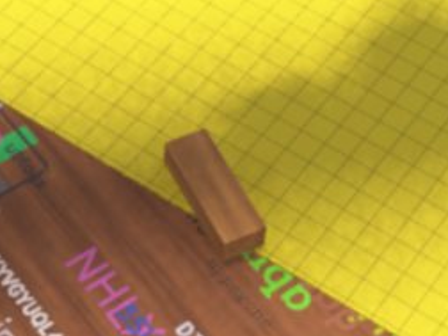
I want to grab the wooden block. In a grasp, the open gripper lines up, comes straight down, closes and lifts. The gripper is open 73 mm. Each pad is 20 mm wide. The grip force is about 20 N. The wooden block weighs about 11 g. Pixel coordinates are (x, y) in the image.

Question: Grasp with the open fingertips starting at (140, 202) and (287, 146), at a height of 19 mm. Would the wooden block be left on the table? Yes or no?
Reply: Yes
